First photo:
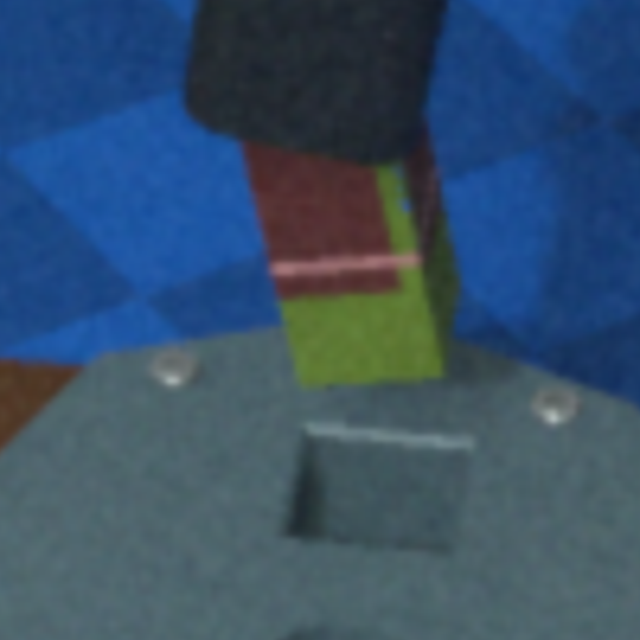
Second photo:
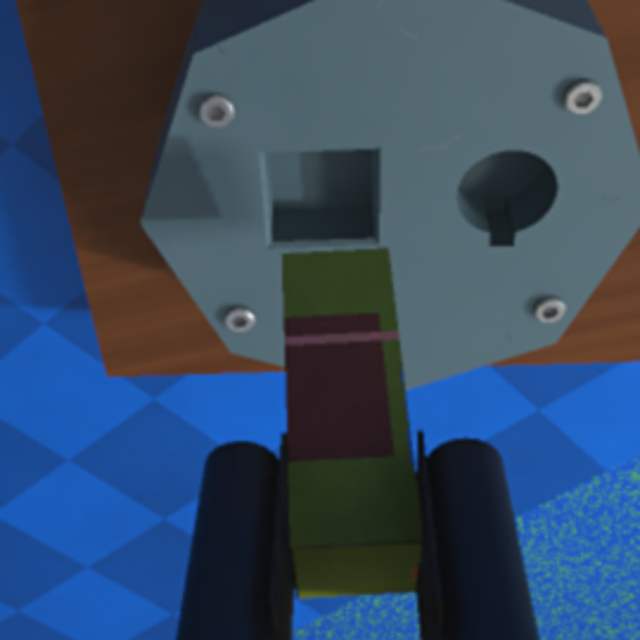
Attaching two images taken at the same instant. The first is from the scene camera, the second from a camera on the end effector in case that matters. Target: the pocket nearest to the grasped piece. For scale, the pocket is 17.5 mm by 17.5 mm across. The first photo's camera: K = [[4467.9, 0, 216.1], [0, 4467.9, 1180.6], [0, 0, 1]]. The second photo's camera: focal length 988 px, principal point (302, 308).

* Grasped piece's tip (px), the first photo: (381, 337)
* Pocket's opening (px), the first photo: (378, 487)
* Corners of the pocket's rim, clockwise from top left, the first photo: (309, 428), (469, 444), (449, 549), (285, 532)
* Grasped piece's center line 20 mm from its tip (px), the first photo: (345, 179)
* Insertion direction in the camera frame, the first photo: [0.00, 0.66, 0.75]
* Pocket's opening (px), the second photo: (321, 199)
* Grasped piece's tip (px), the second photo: (335, 283)
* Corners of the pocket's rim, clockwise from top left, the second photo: (264, 155), (375, 151), (374, 241), (271, 244)
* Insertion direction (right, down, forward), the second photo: [0.00, -0.65, 0.76]
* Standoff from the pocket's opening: 21.6 mm
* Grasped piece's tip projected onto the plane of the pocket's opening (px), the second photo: (332, 199)
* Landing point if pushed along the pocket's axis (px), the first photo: (376, 499)

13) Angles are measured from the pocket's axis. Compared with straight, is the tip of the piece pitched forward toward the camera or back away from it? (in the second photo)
The tip is pitched forward toward the camera.

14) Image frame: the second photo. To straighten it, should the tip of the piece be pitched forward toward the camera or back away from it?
The tip should be pitched back away from the camera.

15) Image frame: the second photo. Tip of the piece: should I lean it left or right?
Right.

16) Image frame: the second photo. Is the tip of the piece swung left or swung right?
It's swung left.
